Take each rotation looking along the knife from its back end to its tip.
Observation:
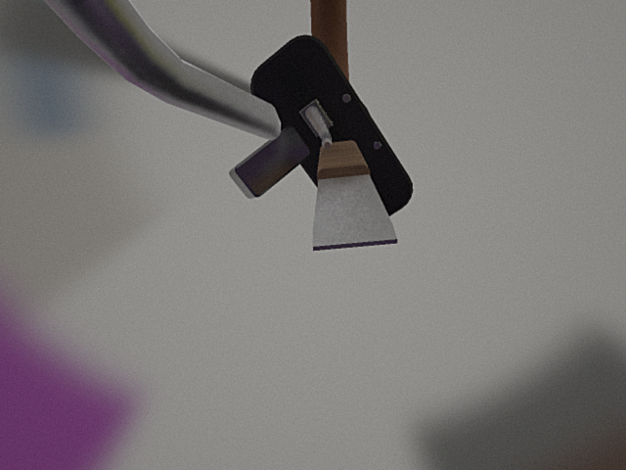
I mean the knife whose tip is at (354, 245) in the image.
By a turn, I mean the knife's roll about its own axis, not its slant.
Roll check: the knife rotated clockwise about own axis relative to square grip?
no
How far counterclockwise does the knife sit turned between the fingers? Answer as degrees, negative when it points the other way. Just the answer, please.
29.3
